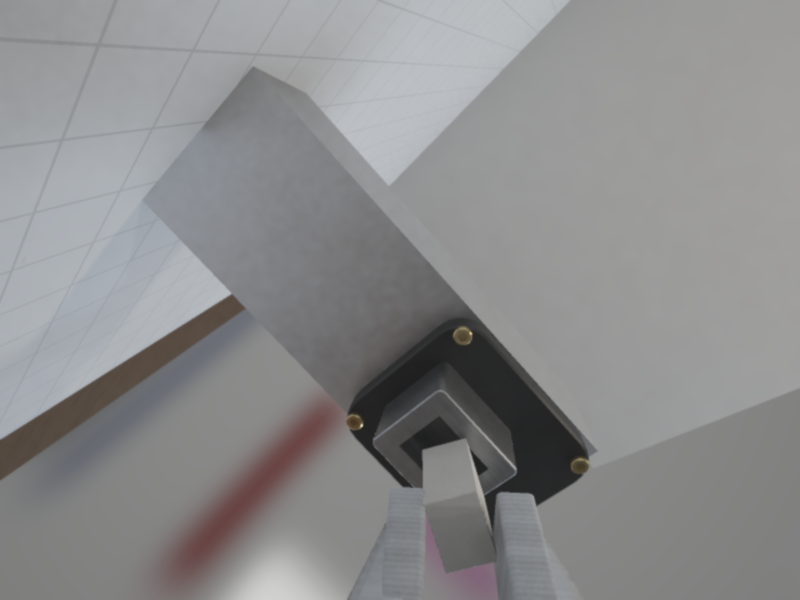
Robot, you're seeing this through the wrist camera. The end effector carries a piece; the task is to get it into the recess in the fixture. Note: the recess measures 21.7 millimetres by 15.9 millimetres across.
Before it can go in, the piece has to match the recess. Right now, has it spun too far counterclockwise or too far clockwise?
clockwise
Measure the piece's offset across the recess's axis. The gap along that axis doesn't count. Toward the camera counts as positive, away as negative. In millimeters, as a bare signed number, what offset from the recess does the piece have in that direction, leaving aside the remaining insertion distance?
-3.2
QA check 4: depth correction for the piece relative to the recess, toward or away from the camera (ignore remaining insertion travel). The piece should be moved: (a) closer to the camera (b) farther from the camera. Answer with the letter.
a
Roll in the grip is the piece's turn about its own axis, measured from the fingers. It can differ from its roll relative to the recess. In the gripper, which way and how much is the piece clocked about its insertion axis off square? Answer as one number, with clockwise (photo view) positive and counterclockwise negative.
-18°
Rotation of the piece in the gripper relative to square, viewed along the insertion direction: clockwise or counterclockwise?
Counterclockwise
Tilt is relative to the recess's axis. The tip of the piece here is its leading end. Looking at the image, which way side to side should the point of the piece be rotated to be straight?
Right
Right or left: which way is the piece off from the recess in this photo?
It's off to the right.
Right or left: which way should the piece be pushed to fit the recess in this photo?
It should be pushed to the left.
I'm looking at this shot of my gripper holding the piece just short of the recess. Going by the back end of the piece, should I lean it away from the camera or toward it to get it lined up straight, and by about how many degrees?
Away from the camera, 6°
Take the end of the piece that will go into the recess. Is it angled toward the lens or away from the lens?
Away from the lens
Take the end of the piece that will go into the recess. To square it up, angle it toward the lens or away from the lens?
Toward the lens
